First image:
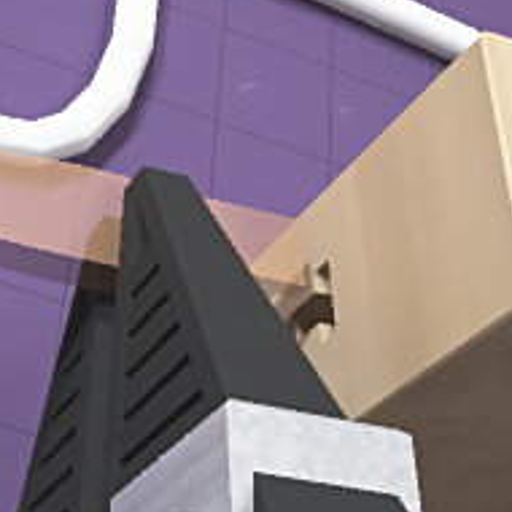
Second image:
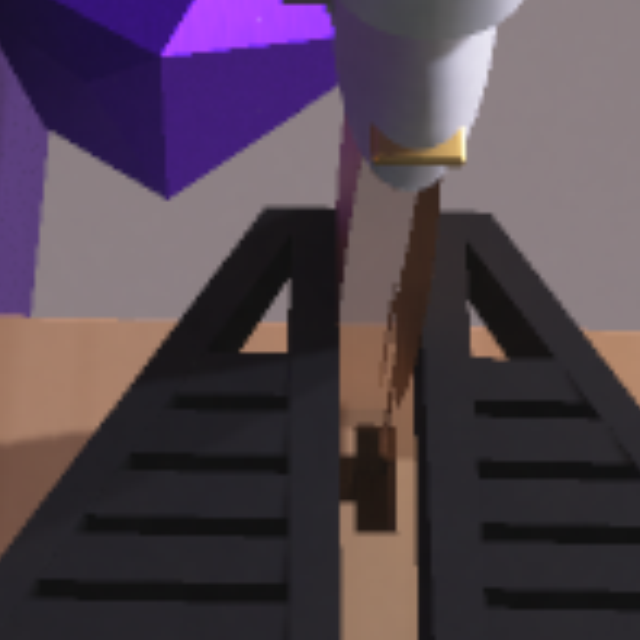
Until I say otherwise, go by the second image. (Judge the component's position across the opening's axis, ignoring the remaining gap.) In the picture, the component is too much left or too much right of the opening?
Too much right

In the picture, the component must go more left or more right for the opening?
More left

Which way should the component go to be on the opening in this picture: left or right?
left

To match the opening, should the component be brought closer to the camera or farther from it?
Closer

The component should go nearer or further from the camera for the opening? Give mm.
Nearer, 3 mm.
